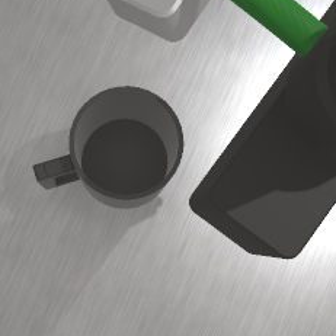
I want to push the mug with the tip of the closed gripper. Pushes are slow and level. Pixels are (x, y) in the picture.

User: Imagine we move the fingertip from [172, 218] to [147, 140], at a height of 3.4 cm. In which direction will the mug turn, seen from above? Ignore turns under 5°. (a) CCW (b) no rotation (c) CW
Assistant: a
